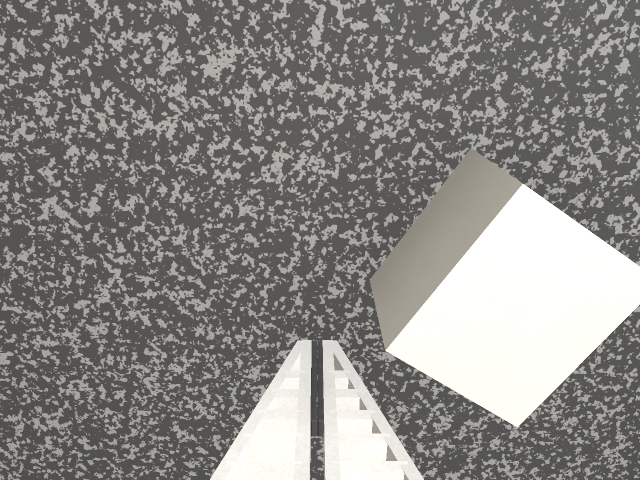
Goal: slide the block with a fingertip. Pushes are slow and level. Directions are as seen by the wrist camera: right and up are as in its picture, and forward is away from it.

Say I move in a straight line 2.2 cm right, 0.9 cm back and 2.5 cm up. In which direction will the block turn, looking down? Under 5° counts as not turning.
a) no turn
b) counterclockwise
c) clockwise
c
